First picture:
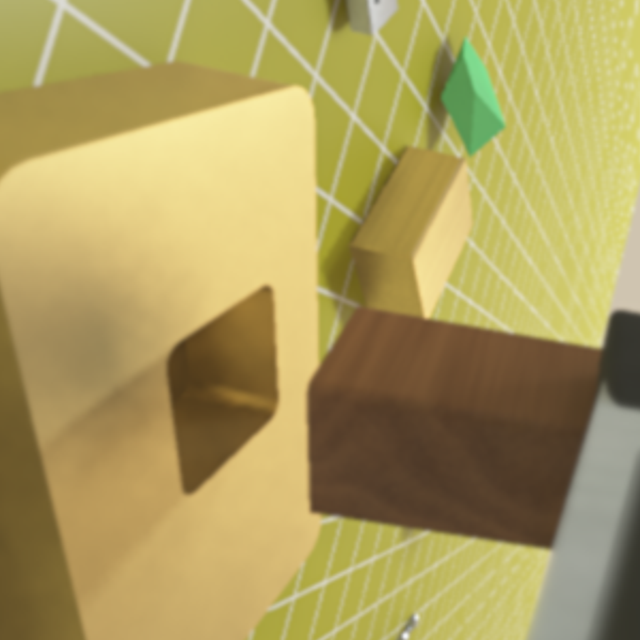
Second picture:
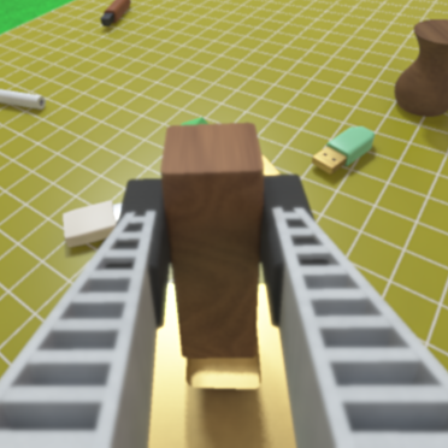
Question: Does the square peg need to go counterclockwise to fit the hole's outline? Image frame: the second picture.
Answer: No
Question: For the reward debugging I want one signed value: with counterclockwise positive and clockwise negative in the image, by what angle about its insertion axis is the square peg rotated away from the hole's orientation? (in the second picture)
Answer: 2°
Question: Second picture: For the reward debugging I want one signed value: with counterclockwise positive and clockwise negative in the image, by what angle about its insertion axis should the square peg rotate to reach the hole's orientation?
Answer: -2°
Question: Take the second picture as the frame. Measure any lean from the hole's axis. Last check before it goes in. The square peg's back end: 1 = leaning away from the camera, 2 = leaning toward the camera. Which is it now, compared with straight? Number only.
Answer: 1
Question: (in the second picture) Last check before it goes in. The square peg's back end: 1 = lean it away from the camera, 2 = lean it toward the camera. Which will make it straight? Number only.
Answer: 2
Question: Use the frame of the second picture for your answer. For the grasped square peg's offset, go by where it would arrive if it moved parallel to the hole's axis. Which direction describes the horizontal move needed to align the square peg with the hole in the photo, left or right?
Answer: Right
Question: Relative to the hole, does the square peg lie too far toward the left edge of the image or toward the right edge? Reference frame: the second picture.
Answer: It lies too far toward the left edge.
